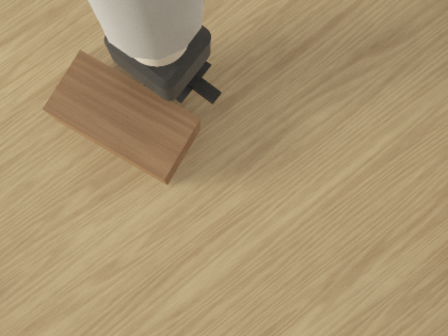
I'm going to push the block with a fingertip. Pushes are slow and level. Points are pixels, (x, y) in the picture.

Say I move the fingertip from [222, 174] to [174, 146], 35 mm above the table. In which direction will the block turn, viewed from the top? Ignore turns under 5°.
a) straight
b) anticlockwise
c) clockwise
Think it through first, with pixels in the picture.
In the picture, it goes mostly left.
The center of mass is at [125, 119].
The push's line passes through the center of mass.
Pushing left, through the center of mass, slides it with almost no turn.
Answer: a
